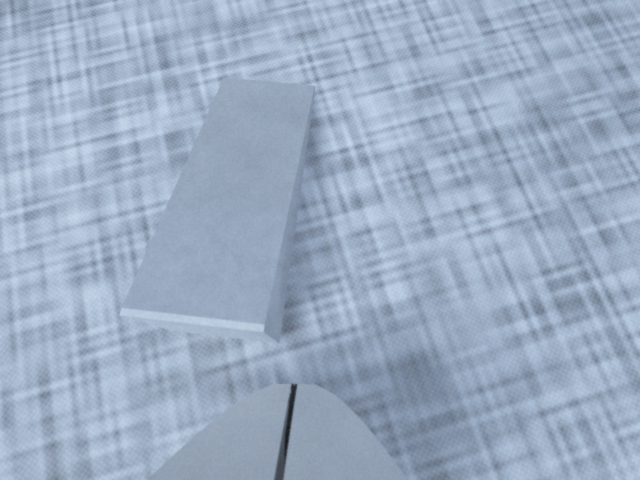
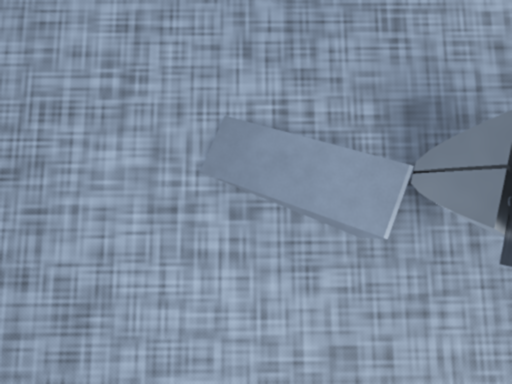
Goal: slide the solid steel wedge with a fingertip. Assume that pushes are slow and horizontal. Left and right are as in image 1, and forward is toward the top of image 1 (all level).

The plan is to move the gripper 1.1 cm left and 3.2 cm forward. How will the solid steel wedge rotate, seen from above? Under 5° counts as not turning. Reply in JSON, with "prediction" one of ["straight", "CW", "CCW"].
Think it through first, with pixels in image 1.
The push goes from (294, 402) to (264, 306).
In image 1, it goes mostly up.
The center of mass is at (235, 224). Projected to the push's height, it's at (239, 231).
The push's line passes through the center of mass.
Pushing up, through the center of mass, slides it with almost no turn.
Answer: {"prediction": "straight"}

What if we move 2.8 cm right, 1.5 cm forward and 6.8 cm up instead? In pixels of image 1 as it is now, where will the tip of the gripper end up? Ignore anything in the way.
(419, 338)

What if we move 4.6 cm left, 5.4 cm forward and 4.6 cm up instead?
(117, 198)
